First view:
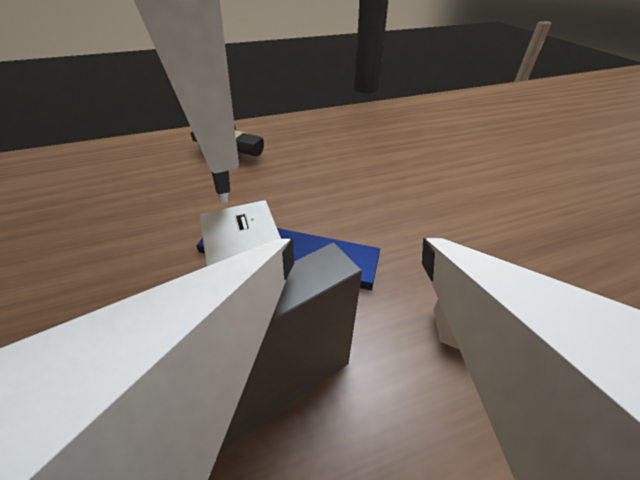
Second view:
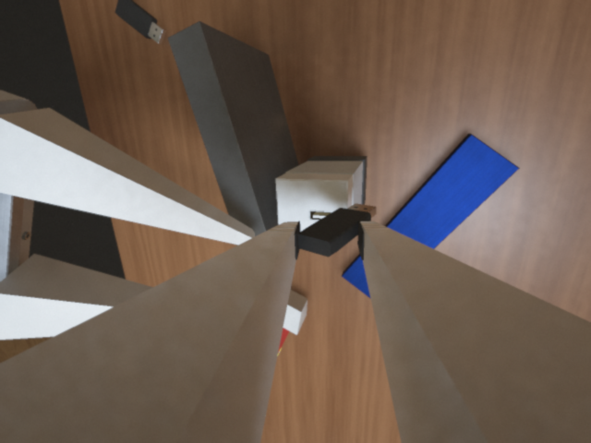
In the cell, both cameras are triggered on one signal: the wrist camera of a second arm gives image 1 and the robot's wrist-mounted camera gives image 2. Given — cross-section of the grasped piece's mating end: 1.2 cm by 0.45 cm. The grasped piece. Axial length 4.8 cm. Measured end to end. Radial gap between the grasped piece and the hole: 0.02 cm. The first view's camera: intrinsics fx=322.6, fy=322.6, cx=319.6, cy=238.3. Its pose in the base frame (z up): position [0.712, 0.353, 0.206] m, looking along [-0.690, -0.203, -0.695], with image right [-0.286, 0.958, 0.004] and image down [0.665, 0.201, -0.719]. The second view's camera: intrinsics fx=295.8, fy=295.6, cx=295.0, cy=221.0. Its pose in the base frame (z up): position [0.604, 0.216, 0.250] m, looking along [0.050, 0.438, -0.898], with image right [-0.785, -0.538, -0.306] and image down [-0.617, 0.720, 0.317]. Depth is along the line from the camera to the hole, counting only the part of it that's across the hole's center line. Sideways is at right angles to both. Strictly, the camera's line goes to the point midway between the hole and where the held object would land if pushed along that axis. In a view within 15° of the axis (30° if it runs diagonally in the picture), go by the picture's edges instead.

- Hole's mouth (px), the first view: [242, 222]
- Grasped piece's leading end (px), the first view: [222, 193]
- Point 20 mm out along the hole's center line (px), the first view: [235, 190]
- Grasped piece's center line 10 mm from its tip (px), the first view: [220, 182]
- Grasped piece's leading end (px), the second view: [365, 208]
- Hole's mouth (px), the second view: [320, 215]
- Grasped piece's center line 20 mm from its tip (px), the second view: [346, 221]
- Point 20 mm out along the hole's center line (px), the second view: [311, 227]
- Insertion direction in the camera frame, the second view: [0.31, -0.32, 0.90]
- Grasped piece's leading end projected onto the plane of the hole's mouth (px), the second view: [365, 207]
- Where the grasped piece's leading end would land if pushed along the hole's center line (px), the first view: [223, 197]
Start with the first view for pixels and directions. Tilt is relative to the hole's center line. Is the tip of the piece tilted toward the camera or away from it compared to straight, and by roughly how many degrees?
Away from the camera, 20°
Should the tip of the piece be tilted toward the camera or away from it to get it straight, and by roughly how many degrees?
Toward the camera, 20°
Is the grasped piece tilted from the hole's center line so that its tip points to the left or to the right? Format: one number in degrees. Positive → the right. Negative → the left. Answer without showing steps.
-4
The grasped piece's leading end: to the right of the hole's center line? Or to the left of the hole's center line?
Left
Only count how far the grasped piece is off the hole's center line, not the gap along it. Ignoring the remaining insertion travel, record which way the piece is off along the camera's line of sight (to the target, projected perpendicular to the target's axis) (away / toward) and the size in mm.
Away, 24.5 mm
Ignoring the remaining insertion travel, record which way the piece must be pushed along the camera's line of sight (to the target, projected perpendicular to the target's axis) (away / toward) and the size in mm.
Toward, 24.5 mm
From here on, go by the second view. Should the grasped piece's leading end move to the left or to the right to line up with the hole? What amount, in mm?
19.1 mm left
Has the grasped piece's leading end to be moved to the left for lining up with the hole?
Yes
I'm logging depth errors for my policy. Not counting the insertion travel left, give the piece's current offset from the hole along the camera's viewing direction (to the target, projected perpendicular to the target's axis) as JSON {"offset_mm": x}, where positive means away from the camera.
{"offset_mm": -16.8}
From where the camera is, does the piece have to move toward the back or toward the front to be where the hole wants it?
back
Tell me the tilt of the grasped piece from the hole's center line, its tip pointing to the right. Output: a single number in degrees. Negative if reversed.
16
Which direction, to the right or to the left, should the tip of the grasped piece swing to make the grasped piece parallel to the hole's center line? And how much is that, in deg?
16° left
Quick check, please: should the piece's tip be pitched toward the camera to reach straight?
No
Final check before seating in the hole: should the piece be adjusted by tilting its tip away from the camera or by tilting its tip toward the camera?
It should be adjusted by tilting its tip 13° away from the camera.
